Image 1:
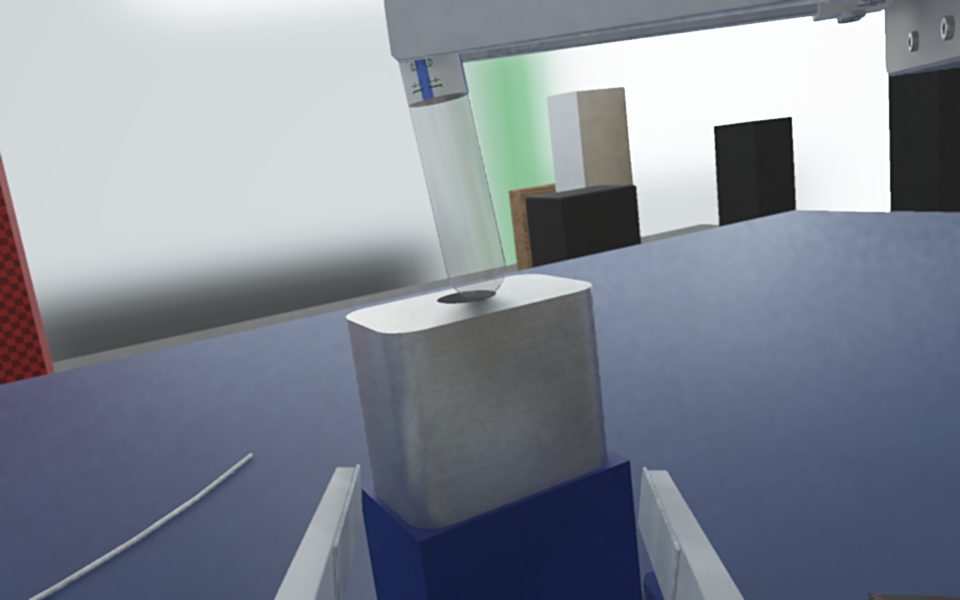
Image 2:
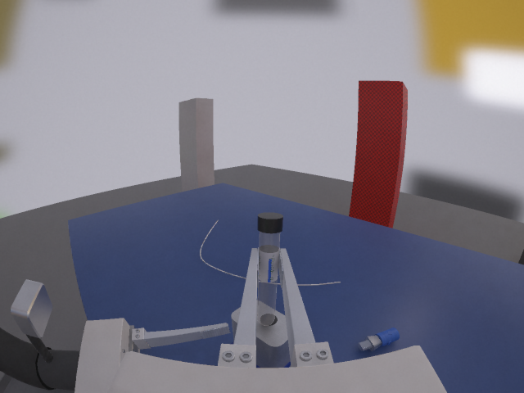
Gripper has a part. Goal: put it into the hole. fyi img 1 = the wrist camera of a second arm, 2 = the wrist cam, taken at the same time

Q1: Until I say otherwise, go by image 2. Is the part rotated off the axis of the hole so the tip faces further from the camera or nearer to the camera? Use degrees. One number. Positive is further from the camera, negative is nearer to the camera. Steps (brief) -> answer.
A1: Tip at (265,323)
50 mm back along its center line: (267,283)
If it were straight, that would be at (266,287)
The difference has a component of 3.6 px further from the camera
At about 0.68 px/mm, that's 3.6 / 0.68 = 5.3 mm
Its upper end leans asin(5.3 / 50) = 6° that way, so its tip points nearer to the camera
Answer: -6
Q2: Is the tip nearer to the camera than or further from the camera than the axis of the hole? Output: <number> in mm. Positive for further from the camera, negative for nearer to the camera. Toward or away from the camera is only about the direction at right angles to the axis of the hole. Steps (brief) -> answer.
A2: Image 2: tip at (265,323), hole at (268,319)
Image 1: tip at (482,297), hole at (466,296)
Let g be the gap along the axis, d the offset away from image 2's camera, and s the offset to the right in image 2
s ≈ -3.1 mm
In image 2 it looks -4.5 mm out along the axis: 0.68 g + 0.73 d + 0.01 s = -4.5
In image 1 it looks -0.7 mm out along the axis: 0.98 g + 0.08 d + 0.18 s = -0.7
Solving: g = 0.4 mm, d = -6.5 mm
Answer: -6.5
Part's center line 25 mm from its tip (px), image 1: (463,212)
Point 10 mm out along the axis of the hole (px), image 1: (462,263)
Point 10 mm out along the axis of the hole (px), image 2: (269,313)
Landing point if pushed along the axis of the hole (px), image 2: (265,323)
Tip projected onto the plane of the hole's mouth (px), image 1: (482,298)
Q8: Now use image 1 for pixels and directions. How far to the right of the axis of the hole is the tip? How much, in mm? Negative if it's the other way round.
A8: 4.7
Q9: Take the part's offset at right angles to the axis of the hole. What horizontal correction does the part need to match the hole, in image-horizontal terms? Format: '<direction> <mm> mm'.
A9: left 4.7 mm
